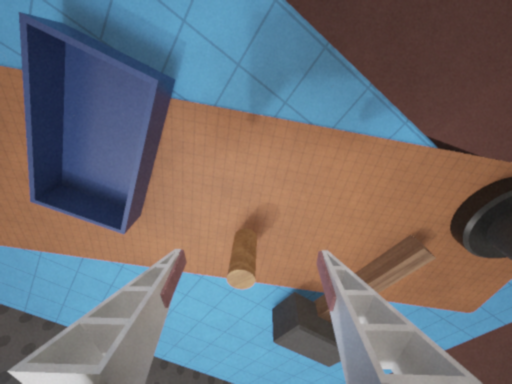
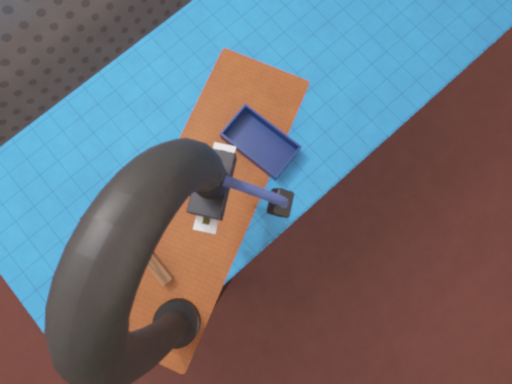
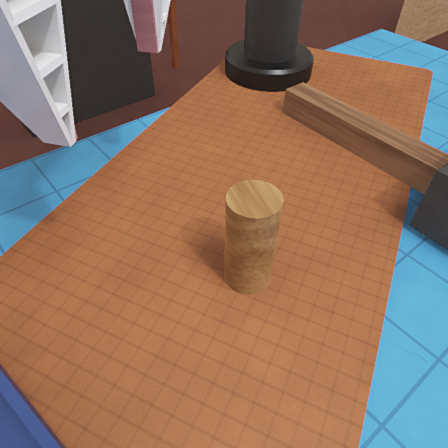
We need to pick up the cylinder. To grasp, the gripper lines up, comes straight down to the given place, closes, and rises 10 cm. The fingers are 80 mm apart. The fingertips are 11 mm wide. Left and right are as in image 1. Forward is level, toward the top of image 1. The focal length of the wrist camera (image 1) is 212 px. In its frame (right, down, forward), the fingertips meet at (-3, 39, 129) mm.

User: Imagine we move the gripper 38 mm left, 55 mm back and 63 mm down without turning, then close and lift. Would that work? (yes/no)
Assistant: no
